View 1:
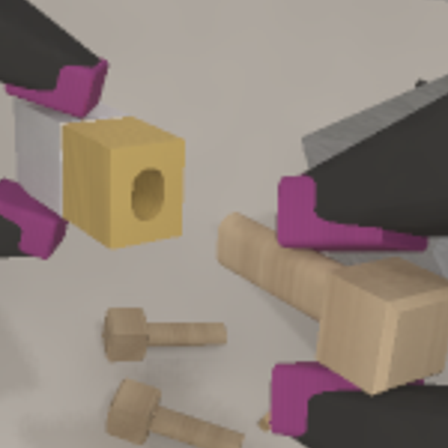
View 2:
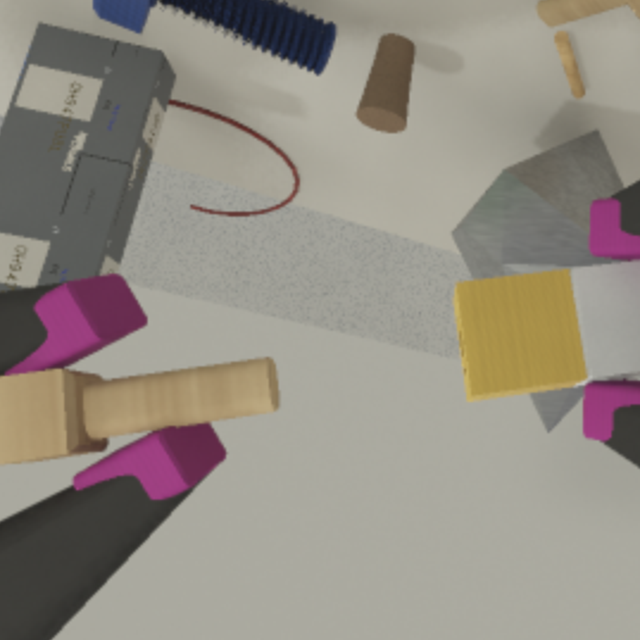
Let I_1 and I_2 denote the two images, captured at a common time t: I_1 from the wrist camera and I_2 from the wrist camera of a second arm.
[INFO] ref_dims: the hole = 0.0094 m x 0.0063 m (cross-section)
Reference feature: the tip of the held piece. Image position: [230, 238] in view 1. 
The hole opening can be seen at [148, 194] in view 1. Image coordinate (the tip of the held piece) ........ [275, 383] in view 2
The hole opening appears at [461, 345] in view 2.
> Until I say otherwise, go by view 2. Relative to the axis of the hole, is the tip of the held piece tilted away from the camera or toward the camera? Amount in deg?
0°

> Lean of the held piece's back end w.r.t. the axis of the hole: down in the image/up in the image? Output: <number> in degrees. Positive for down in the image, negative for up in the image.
0

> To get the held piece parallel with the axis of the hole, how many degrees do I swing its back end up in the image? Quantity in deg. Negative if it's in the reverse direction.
0

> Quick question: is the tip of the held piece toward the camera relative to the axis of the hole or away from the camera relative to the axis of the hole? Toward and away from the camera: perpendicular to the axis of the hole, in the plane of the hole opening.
toward

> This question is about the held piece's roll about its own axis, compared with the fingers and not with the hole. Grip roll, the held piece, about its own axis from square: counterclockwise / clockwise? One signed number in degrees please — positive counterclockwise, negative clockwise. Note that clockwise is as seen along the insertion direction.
13
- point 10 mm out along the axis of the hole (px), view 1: [180, 212]
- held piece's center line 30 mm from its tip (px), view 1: [377, 318]
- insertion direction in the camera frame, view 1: [-0.57, -0.37, 0.73]
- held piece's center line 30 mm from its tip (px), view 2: [57, 415]
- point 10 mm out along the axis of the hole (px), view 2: [398, 353]
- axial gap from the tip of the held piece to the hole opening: 28.4 mm
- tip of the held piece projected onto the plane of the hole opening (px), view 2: [464, 357]
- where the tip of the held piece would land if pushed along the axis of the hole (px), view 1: [130, 183]
